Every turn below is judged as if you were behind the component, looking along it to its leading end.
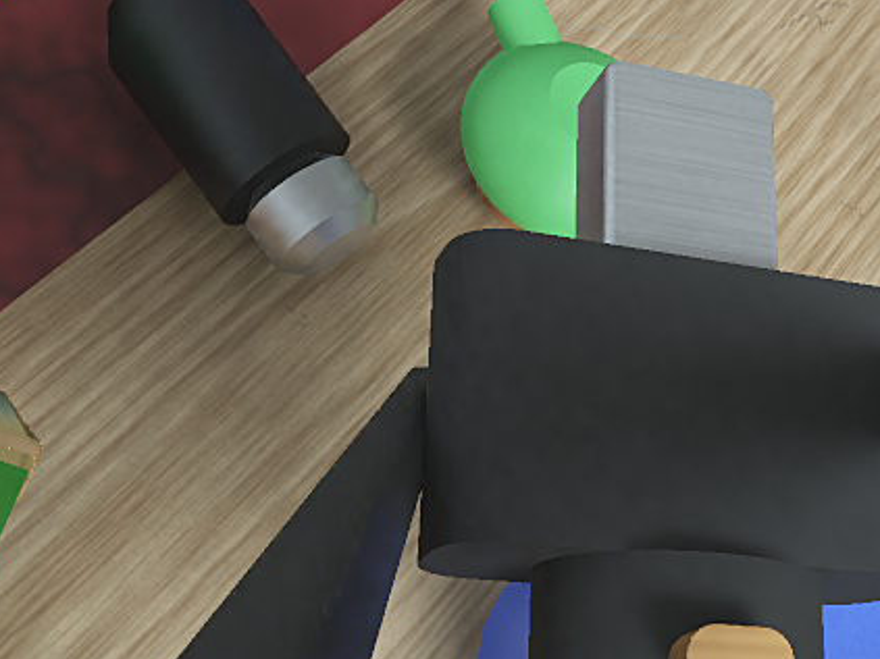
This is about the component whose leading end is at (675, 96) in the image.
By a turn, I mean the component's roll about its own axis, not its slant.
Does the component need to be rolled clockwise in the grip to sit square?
no
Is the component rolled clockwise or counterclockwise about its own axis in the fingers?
clockwise
